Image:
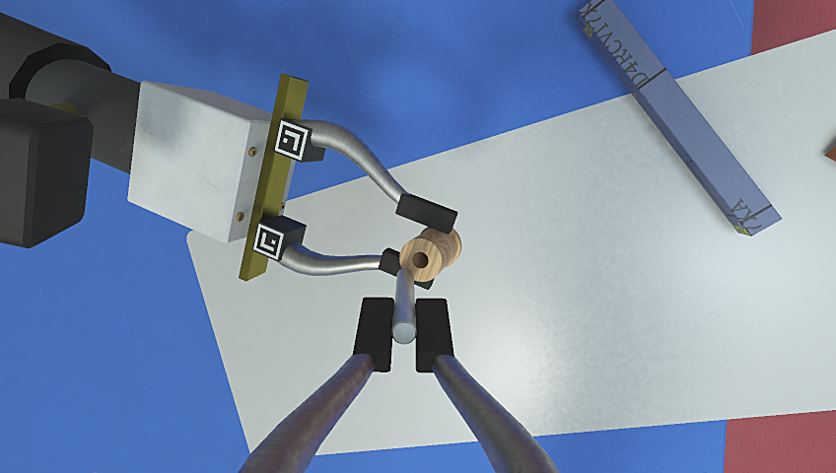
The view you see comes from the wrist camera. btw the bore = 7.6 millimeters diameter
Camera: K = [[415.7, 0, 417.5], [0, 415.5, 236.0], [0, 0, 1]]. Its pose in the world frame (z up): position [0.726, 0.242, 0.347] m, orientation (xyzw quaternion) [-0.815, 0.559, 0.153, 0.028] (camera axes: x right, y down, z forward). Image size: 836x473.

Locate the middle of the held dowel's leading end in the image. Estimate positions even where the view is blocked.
(405, 275)

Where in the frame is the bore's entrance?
(420, 260)

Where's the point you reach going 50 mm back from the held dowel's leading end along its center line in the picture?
(404, 317)

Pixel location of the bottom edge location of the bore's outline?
(420, 268)

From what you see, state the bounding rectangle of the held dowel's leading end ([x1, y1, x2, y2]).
[398, 268, 412, 282]

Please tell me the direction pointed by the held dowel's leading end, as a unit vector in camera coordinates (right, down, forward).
[-0.02, -0.18, 0.98]

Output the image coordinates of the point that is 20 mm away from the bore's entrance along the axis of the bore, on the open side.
(404, 272)

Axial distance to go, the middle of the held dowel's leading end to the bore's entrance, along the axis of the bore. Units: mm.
3 mm

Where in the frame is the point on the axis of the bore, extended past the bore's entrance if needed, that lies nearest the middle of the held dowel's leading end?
(417, 262)

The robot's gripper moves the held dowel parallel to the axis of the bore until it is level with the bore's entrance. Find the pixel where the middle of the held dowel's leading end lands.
(407, 273)

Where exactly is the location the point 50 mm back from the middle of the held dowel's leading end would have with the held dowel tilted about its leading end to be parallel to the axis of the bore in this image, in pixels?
(353, 317)

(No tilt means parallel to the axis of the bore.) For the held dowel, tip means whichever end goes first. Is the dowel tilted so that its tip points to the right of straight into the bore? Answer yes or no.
no

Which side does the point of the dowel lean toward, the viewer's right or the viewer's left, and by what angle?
The viewer's left, 19.7°

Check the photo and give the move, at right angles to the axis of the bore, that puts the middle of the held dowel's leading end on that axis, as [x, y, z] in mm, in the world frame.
[8.2, -3.4, 0.7]

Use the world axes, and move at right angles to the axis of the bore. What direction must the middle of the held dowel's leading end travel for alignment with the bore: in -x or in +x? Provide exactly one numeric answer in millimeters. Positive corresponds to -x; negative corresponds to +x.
-8

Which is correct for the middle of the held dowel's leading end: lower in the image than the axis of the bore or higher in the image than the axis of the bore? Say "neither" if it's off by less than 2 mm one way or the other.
Lower

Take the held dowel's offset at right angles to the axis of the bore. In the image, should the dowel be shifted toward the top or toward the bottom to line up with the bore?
Toward the top

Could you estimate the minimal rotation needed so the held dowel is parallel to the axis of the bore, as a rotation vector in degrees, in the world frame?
[-18, -7, -1]
